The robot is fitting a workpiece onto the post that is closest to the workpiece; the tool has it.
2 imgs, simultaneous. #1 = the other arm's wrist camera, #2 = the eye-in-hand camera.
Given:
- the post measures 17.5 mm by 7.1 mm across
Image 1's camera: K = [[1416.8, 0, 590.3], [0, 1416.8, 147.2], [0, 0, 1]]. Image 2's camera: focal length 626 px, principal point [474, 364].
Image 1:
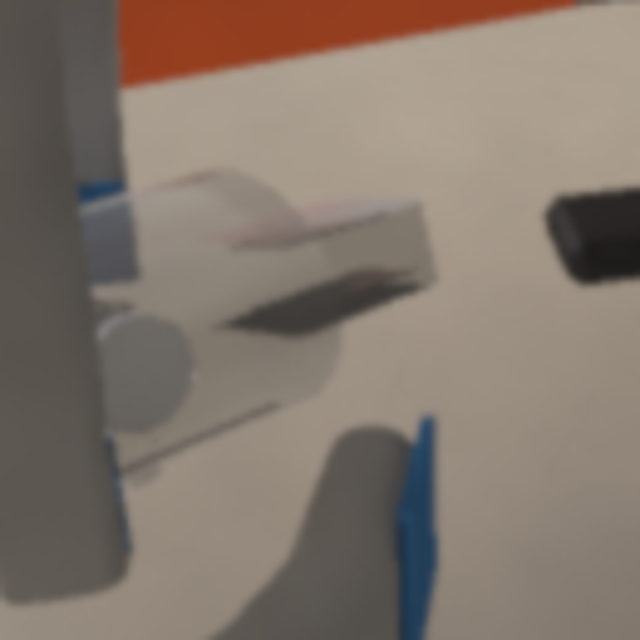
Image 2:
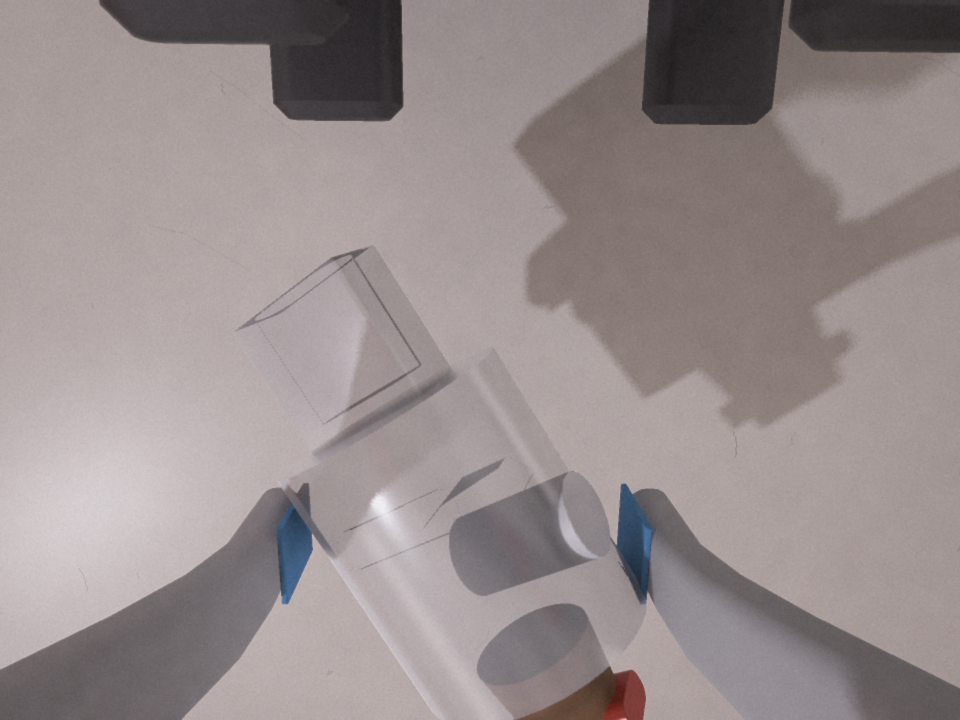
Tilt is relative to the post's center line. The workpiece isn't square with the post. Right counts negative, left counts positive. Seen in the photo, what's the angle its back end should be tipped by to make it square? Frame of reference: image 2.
29.6°

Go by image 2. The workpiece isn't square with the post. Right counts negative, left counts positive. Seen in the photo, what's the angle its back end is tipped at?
-29.6°

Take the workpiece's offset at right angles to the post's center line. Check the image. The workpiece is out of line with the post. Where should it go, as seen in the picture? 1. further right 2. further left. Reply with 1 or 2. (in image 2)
1

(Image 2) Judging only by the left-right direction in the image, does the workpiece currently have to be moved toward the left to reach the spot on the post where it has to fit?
No

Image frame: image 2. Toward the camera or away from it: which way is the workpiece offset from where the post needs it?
Away

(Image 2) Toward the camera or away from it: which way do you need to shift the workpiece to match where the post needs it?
Toward

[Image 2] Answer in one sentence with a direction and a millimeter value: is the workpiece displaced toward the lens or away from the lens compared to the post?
It is displaced 2 mm away from the lens.

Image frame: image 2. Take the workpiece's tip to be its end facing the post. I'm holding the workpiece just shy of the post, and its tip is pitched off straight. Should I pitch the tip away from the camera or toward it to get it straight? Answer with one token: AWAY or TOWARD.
TOWARD

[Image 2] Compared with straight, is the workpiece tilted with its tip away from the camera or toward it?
It's tilted with its tip away from the camera.

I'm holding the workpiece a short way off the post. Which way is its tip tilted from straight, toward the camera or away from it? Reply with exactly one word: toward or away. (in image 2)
away
